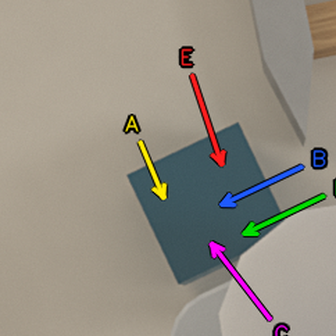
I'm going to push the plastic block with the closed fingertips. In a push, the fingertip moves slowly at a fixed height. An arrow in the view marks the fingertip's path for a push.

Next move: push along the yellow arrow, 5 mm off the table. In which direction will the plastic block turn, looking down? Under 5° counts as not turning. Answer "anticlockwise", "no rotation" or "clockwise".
anticlockwise

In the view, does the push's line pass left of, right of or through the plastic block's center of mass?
Left of it

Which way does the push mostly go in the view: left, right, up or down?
down

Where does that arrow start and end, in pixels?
From (140, 142) to (163, 197)
